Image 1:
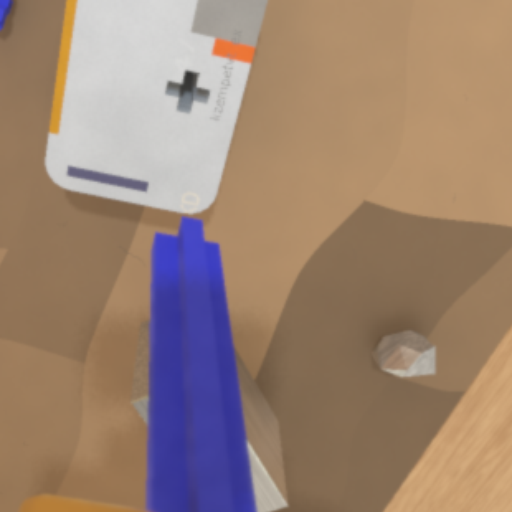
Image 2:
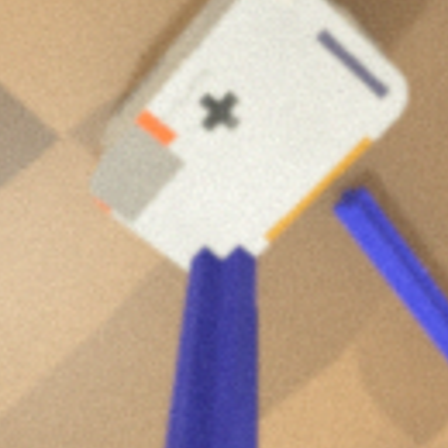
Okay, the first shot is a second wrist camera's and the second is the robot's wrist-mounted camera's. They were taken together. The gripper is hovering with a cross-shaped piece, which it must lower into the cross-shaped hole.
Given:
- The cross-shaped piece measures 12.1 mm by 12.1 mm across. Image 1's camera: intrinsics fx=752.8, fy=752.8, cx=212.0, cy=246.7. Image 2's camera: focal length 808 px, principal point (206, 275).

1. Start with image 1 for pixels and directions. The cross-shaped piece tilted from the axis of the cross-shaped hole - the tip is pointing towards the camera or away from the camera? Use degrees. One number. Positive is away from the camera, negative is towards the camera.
1
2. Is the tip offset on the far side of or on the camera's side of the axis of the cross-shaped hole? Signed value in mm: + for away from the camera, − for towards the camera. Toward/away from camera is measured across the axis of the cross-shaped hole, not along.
0.2
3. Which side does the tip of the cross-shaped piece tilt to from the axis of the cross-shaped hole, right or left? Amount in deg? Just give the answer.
Left, 3°
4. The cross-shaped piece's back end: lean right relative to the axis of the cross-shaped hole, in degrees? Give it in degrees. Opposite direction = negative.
3
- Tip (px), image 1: (185, 246)
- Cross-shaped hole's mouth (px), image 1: (187, 92)
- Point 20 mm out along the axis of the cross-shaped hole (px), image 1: (186, 117)
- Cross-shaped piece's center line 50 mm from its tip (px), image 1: (196, 433)
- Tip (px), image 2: (224, 272)
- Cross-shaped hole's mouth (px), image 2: (219, 112)
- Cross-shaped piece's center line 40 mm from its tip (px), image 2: (214, 423)
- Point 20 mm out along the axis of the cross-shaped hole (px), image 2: (221, 138)
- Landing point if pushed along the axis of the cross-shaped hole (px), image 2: (215, 108)
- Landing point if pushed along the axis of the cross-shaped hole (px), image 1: (192, 93)
